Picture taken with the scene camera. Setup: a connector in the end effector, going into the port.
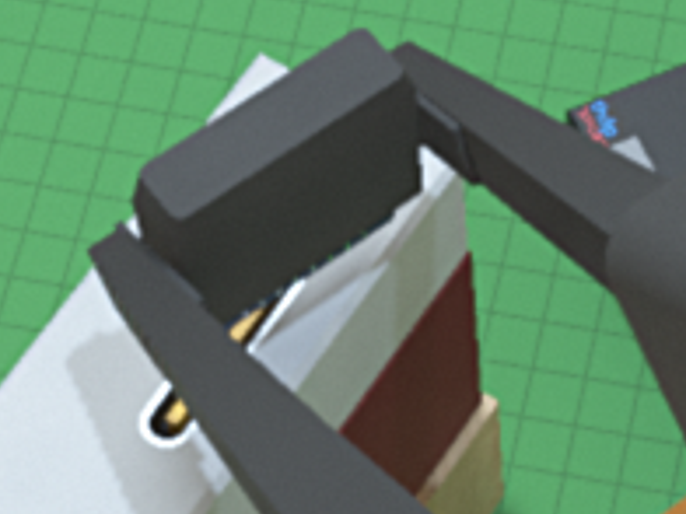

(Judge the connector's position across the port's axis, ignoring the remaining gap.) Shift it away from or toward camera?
Toward

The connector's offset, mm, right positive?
11.5 mm

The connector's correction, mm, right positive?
-11.5 mm

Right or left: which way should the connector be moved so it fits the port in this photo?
left

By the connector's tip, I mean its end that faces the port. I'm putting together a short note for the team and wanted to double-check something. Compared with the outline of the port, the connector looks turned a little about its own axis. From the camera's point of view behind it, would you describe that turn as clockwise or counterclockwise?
Clockwise
